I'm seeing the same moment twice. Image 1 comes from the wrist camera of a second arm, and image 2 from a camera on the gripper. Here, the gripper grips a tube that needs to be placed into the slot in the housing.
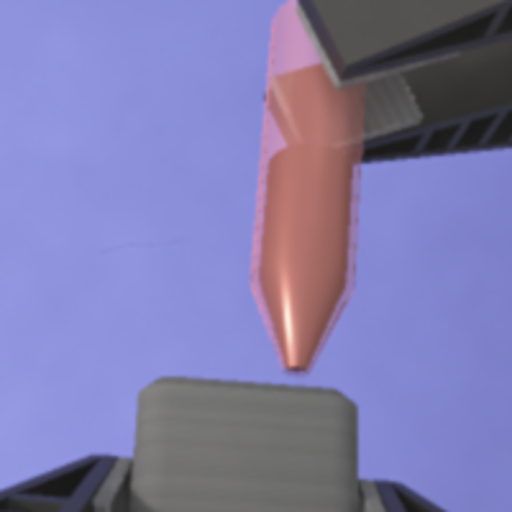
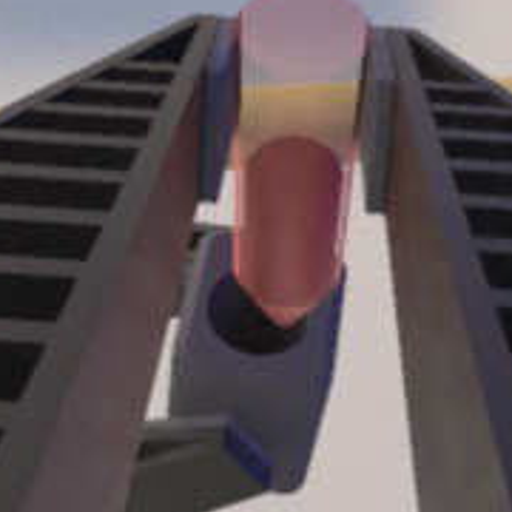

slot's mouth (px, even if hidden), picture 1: (253, 416)
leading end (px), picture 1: (296, 372)
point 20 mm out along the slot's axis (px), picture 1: (256, 301)
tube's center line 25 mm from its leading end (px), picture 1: (305, 233)
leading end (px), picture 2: (284, 314)
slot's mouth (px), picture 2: (259, 309)
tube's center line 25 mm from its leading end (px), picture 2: (290, 225)
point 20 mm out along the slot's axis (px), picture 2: (271, 241)
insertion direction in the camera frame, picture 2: [-0.11, 0.72, 0.69]
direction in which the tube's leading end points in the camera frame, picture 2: [-0.04, 0.70, 0.71]
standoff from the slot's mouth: 10 mm
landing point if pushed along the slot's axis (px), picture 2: (277, 348)
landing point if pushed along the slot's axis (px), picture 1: (295, 431)
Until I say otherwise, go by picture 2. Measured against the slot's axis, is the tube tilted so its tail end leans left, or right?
left
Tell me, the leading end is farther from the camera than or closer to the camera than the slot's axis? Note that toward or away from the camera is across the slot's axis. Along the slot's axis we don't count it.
closer
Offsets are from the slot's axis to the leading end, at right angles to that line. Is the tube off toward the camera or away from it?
toward
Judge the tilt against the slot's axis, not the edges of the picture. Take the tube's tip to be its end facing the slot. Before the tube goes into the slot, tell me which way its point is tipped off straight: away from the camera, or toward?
Away
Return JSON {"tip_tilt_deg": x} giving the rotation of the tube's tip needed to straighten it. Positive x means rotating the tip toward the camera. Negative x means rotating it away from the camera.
{"tip_tilt_deg": 2}
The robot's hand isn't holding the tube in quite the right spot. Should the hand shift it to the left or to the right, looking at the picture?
It should shift it to the left.
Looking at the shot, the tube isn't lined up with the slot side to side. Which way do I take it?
Left
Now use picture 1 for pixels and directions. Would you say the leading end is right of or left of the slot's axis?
right
